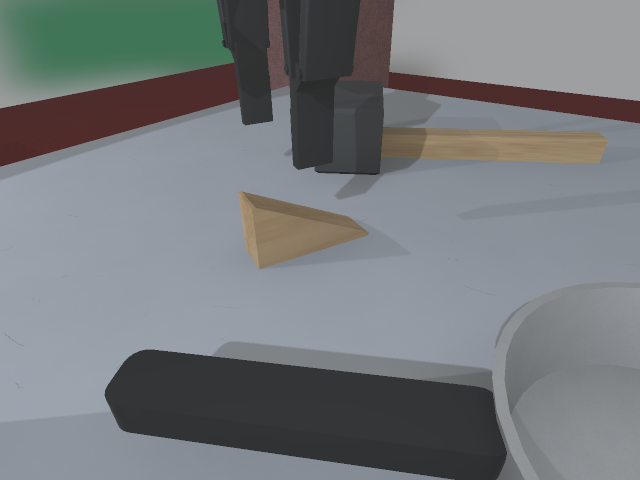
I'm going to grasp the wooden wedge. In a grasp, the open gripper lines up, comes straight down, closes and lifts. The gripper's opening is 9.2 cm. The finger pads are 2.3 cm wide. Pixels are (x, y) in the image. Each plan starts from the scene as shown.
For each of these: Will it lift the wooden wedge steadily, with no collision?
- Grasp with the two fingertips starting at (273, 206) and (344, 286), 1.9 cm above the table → Yes
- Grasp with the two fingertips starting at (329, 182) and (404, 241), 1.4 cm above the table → No
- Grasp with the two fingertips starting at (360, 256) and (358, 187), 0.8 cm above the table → No
